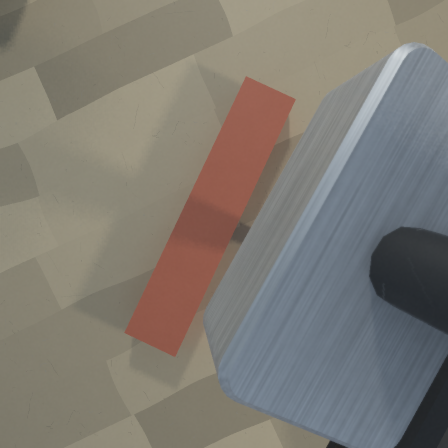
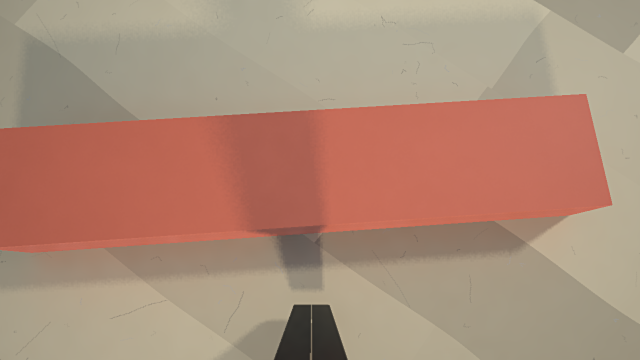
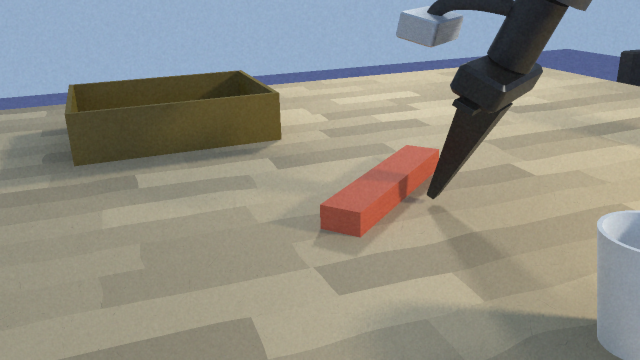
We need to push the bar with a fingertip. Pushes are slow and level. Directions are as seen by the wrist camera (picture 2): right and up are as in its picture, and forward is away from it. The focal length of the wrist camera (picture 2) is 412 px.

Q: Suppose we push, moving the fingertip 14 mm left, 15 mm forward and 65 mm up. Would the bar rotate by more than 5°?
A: Yes
